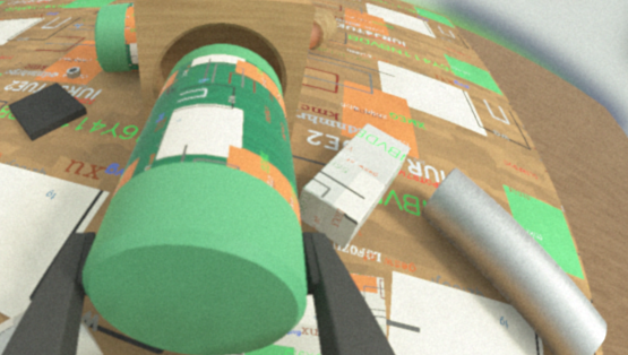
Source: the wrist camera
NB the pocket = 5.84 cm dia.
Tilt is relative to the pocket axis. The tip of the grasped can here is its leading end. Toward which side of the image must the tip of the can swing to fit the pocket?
Left

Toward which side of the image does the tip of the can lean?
Right

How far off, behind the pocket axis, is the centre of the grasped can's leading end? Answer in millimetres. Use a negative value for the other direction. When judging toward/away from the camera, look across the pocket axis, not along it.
0

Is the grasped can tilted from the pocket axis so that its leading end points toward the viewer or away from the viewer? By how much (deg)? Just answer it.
6° away
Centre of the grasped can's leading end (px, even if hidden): (223, 97)
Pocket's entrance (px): (219, 85)
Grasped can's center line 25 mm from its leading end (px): (219, 125)
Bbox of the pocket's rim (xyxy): [156, 27, 282, 134]
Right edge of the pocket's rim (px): (282, 81)
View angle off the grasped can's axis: 26°
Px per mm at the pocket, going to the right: 2.2
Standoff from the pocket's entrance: 11 mm
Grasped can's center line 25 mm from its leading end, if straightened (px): (227, 131)
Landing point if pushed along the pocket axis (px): (222, 85)
